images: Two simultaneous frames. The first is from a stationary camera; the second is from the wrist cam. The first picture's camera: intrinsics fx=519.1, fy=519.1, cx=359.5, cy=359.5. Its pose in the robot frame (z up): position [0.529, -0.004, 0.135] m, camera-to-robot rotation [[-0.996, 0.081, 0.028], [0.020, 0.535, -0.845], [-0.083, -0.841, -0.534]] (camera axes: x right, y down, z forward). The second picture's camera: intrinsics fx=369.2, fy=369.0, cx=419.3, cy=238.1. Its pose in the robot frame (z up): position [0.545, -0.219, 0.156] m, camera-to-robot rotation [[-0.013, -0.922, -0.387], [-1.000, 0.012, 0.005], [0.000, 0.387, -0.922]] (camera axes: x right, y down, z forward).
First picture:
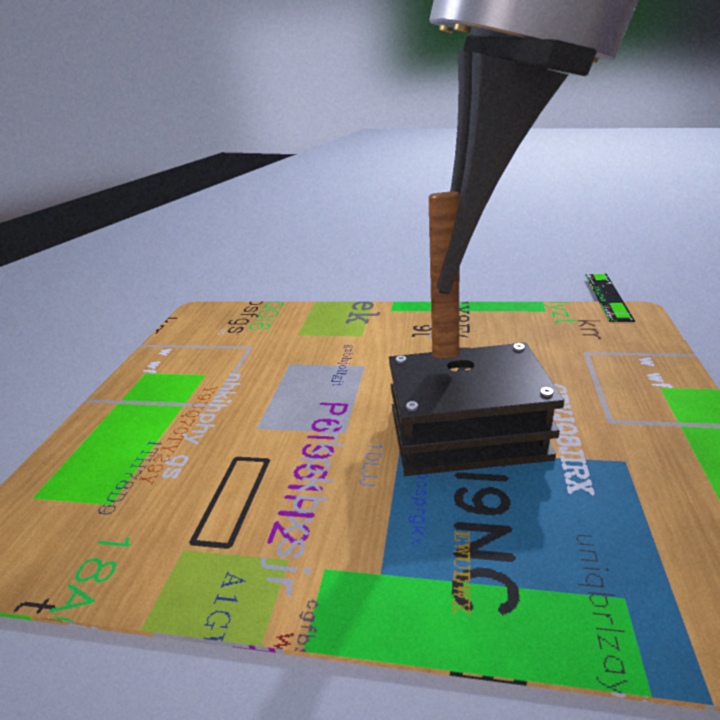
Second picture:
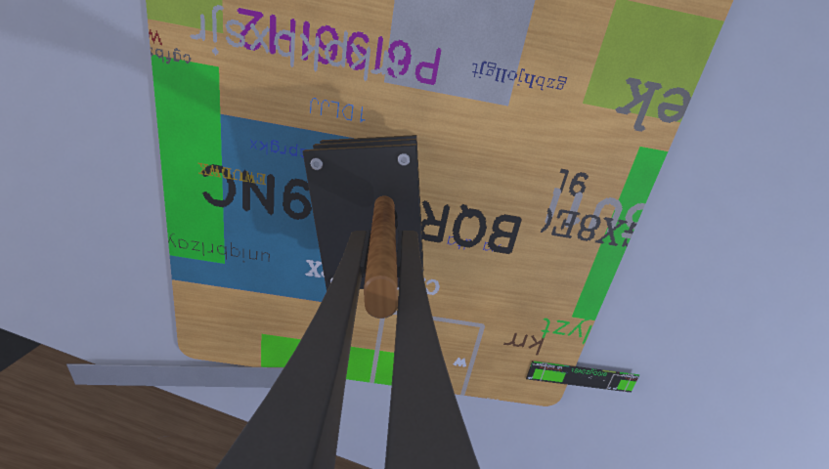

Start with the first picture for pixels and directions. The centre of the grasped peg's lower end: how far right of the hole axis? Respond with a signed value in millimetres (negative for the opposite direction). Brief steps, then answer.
Tip at (445, 354), hole at (460, 365)
Gap along the axis ≈ 6.8 mm
Pushed straight in, it lands at (445, 367)
Its miss has a component of 15.0 px left
Scale that way ≈ 2.2 px/mm
Offset = 15.0 / 2.2 = 6.8 mm
Answer: -6.8
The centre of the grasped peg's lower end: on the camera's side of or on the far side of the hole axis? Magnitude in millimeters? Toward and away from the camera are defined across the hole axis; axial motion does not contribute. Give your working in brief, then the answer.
The first picture: tip at (445, 354), hole at (460, 365)
The second picture: tip at (384, 209), hole at (387, 219)
Let g be the gap along the axis, d the offset away from the first picture's camera, and s the offset to the right in the first picture
s ≈ -6.8 mm
In the first picture it looks 4.7 mm out along the axis: 0.84 g + 0.55 d + 0.01 s = 4.7
In the second picture it looks -2.3 mm across the axis (right is positive): 1.0 d + 0.09 s = -2.3
Solving: g = 6.8 mm, d = -1.7 mm
Answer: 1.7 mm to the camera's side
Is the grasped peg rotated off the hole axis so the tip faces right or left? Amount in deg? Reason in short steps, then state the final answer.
Tip at (445, 354)
50 mm back along its center line: (444, 246)
If it were straight, that would be at (446, 249)
The difference has a component of 1.9 px left
At about 2.49 px/mm, that's 1.9 / 2.49 = 0.8 mm
Its tail end leans asin(0.8 / 50) = 1° that way, so its tip points right
Answer: 1 degree right
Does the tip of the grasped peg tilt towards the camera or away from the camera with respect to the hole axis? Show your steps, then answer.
Tip at (445, 354)
50 mm back along its center line: (444, 246)
If it were straight, that would be at (446, 249)
The difference has a component of 3.3 px away from the camera
At about 0.89 px/mm, that's 3.3 / 0.89 = 3.7 mm
Its tail end leans asin(3.7 / 50) = 4° that way, so its tip points towards the camera
Answer: Towards
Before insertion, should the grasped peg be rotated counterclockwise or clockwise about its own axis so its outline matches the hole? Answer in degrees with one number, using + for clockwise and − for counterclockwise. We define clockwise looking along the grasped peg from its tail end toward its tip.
-3
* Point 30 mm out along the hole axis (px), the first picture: (462, 307)
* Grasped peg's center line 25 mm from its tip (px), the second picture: (383, 231)
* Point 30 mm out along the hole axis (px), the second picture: (381, 246)
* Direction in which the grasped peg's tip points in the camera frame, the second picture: [-0.08, -0.38, 0.92]
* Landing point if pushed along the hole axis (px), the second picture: (385, 204)
